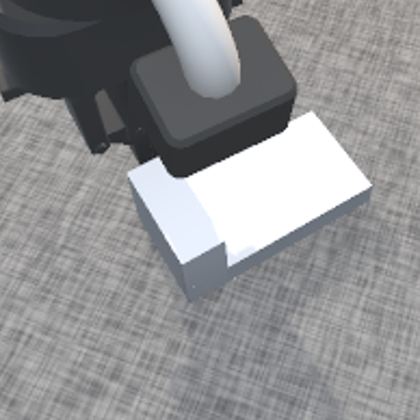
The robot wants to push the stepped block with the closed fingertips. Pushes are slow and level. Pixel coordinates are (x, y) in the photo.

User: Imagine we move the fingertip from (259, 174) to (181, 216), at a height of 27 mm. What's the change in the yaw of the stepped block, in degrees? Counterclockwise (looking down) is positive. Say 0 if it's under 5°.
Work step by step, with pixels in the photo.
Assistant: In the photo, it goes mostly left.
The center of mass is at (234, 206). Projected to the push's height, it's at (233, 187).
The push's line passes through the center of mass.
Pushing left, through the center of mass, slides it with almost no turn.
Answer: 0
